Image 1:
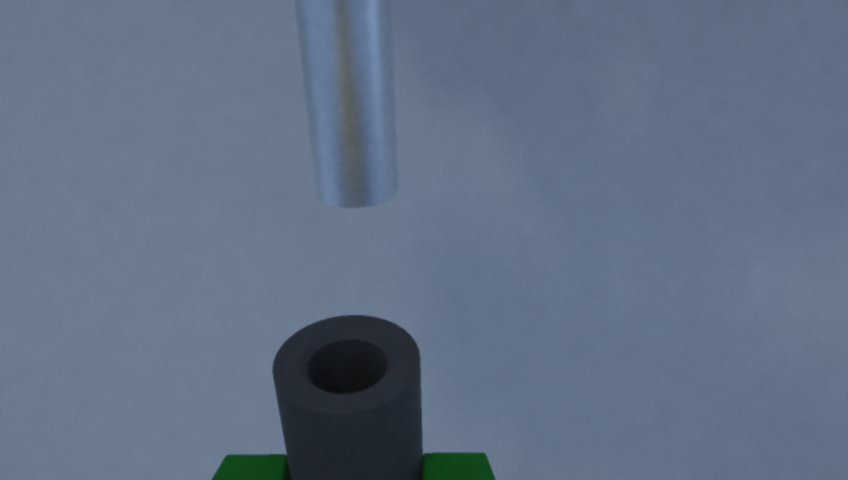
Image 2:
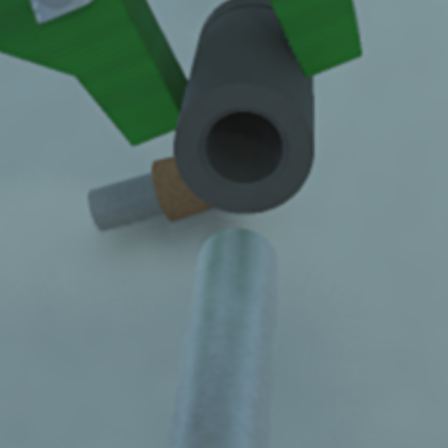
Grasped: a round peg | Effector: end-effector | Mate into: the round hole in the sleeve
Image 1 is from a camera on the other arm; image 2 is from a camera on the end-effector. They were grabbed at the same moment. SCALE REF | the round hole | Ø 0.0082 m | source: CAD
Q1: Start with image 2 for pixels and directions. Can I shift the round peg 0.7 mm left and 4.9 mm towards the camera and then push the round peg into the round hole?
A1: Yes. It's already straight, so go ahead.
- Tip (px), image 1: [357, 188]
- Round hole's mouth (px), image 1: [346, 359]
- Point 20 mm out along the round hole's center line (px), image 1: [329, 181]
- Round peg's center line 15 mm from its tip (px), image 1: [344, 25]
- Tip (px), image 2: [238, 264]
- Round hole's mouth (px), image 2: [244, 150]
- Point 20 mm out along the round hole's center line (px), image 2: [234, 231]
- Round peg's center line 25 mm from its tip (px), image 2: [223, 407]
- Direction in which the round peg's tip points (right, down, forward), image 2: [-0.04, -0.43, 0.90]
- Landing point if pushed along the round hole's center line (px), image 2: [246, 193]
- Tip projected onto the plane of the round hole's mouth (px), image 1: [367, 330]
